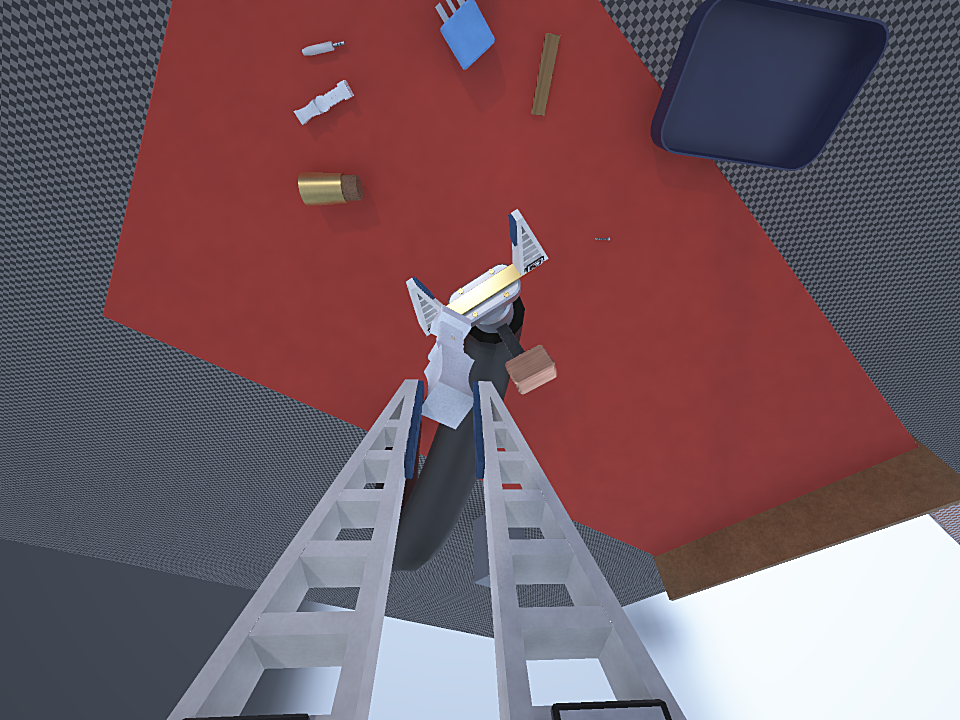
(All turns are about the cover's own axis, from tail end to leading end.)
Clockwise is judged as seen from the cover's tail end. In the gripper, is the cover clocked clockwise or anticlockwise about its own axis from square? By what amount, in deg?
clockwise, 28 degrees
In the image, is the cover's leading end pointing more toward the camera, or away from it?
away
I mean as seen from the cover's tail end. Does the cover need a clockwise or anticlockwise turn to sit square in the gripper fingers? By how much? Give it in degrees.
anticlockwise, 28 degrees
